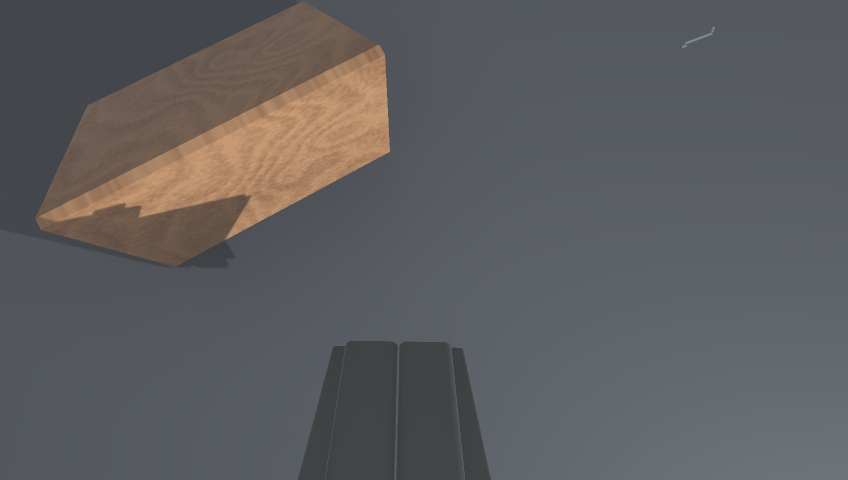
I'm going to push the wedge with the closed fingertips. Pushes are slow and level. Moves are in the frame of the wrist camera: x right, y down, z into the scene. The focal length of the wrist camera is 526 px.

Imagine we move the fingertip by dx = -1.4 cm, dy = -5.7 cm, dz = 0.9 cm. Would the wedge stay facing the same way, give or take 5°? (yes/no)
no

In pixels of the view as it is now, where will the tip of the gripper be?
[323, 66]

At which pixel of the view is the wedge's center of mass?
[235, 128]

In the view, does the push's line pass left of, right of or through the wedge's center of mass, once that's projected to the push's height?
Right of it
